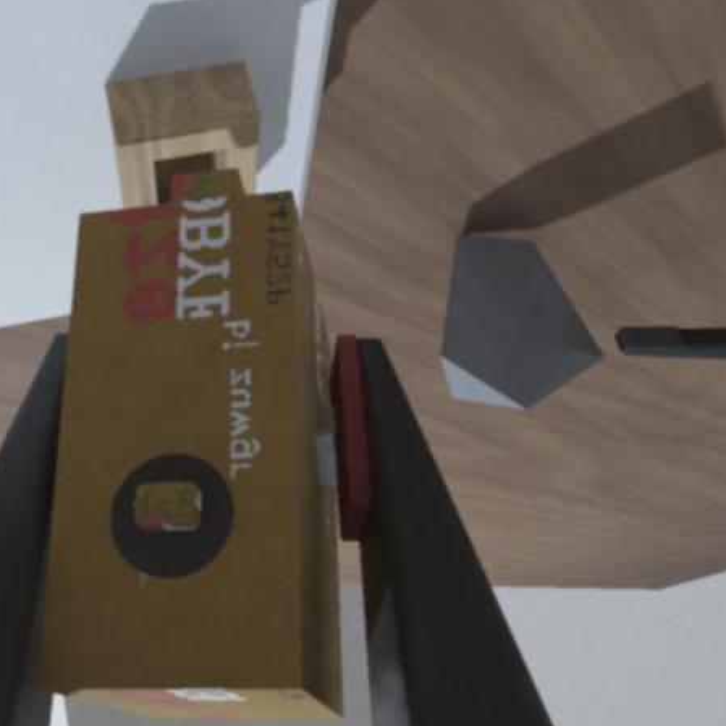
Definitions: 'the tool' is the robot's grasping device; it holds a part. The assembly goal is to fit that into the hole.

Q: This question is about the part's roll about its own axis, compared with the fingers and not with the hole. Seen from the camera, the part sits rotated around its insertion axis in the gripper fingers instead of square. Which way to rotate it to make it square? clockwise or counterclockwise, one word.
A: clockwise

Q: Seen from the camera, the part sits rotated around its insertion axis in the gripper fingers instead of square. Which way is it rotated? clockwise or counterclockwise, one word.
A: counterclockwise

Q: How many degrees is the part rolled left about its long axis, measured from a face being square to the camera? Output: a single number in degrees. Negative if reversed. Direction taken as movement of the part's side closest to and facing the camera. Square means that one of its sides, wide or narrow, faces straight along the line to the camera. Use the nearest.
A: +12

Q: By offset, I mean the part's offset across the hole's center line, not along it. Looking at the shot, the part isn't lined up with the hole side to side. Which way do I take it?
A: Left

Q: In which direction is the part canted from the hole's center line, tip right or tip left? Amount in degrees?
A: right, 13 degrees

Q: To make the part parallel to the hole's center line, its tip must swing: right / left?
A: left

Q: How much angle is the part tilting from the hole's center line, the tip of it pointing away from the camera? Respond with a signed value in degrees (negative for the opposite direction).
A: +2

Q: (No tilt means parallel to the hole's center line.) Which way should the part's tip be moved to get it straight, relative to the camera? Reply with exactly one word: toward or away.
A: toward

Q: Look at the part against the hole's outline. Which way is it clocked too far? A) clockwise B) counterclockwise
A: B

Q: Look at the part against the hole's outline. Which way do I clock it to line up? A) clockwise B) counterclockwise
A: A

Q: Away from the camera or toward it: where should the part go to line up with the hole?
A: Away from it

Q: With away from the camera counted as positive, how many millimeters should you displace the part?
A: 9.6 mm
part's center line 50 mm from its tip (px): (216, 587)
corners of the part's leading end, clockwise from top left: (174, 174), (237, 167), (264, 251), (209, 256)
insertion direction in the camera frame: [-0.20, -0.90, 0.38]
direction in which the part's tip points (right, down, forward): [0.02, -0.92, 0.39]
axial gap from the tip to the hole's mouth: 9.5 mm
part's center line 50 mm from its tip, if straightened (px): (313, 578)
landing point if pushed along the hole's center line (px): (208, 158)
